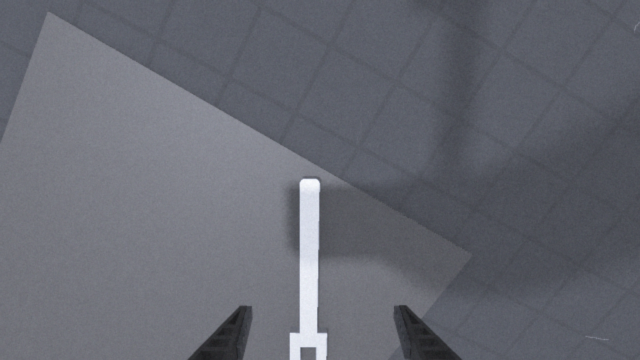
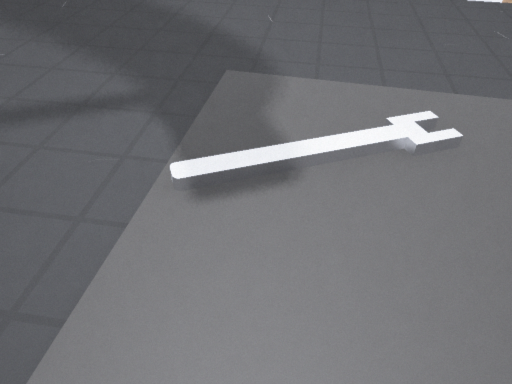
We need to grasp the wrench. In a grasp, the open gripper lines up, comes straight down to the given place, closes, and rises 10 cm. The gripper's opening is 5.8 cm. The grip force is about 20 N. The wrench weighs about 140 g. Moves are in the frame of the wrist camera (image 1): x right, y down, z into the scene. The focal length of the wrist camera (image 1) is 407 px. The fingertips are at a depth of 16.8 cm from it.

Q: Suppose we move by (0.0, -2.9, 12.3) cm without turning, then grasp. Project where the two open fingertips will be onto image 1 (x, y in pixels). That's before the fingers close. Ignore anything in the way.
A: (280, 214) and (362, 214)

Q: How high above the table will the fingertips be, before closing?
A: 0.5 cm

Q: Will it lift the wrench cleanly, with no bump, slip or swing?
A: Yes

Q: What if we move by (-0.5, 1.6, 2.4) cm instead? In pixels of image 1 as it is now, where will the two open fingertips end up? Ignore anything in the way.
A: (249, 328) and (372, 327)

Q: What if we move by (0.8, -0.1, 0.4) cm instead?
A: (273, 306) and (411, 306)

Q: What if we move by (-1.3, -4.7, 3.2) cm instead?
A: (236, 195) and (354, 194)
